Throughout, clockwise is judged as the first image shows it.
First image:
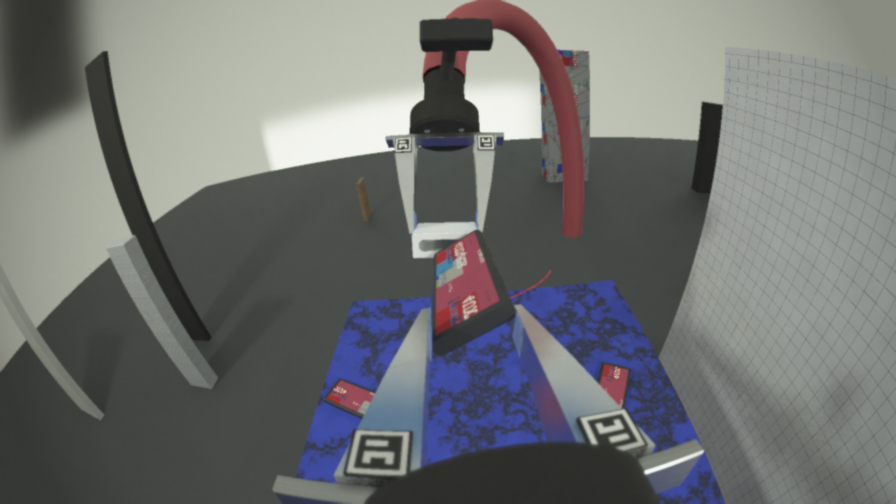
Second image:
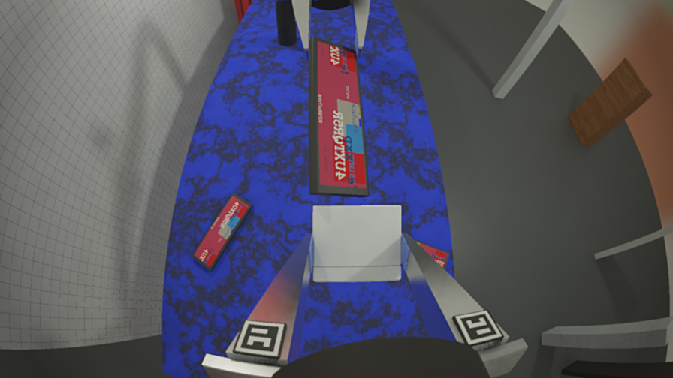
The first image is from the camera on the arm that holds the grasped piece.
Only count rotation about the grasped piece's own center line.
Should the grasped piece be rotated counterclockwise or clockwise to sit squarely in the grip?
clockwise
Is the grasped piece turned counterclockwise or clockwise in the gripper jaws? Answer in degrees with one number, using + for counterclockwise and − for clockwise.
30
